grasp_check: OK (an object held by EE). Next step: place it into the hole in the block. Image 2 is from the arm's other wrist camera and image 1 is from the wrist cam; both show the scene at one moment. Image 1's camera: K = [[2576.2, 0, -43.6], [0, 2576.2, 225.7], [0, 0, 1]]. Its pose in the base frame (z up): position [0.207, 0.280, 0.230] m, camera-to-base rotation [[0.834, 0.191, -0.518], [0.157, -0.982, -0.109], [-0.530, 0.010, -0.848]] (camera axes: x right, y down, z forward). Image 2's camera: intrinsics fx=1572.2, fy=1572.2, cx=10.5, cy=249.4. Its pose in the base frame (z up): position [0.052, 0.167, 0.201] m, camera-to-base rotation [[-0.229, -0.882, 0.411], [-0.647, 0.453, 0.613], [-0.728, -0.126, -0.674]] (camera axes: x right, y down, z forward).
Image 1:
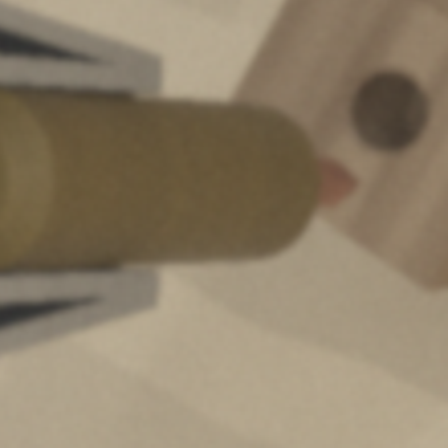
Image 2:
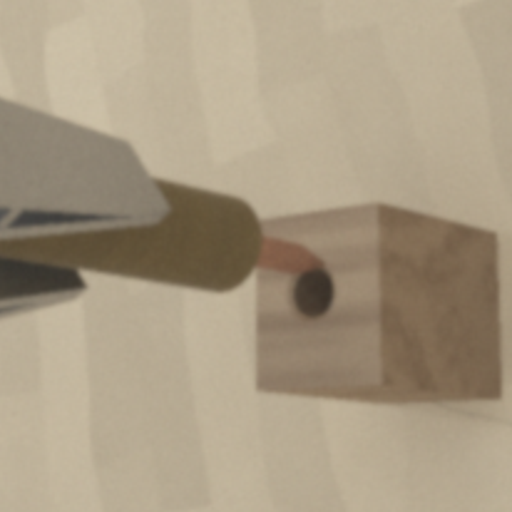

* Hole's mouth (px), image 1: (385, 111)
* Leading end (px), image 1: (356, 183)
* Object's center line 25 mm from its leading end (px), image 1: (220, 182)
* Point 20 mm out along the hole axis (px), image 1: (283, 103)
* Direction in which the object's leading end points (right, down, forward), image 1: [0.53, -0.01, 0.85]
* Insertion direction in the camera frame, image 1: [0.53, -0.01, 0.85]
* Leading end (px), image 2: (323, 264)
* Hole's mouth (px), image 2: (310, 292)
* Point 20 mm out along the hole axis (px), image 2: (214, 275)
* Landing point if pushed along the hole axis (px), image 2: (344, 268)
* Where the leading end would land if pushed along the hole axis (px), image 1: (378, 183)
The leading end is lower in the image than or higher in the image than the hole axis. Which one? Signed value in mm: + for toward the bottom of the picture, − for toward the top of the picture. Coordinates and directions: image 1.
6.0
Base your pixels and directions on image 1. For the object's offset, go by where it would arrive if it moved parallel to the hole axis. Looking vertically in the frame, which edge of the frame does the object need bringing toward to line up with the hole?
The top edge
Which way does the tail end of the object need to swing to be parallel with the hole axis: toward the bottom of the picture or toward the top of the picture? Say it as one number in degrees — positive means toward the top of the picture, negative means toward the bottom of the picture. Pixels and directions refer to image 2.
0.0
